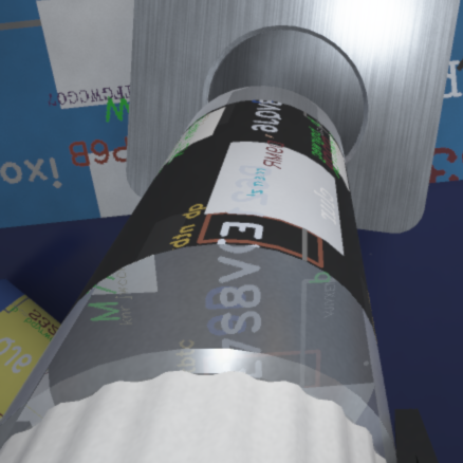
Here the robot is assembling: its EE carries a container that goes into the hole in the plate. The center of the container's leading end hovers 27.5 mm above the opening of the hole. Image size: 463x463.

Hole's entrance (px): [285, 109]
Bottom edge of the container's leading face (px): [268, 223]
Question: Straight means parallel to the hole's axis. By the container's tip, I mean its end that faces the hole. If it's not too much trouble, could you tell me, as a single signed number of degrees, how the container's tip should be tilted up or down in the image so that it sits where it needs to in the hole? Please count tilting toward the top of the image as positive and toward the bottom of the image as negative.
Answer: -9°
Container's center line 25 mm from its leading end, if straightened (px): [247, 181]
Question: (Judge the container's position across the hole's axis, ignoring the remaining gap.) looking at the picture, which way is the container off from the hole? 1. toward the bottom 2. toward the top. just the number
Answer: 1
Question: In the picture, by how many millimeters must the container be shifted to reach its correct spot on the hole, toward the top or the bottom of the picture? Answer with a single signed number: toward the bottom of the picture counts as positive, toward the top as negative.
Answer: -14.8 mm
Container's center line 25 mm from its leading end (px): [258, 191]
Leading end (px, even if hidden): [264, 159]
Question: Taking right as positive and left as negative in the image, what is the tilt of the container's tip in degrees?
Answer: -8°
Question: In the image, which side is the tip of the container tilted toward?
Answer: Left
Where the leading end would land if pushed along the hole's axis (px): [278, 141]
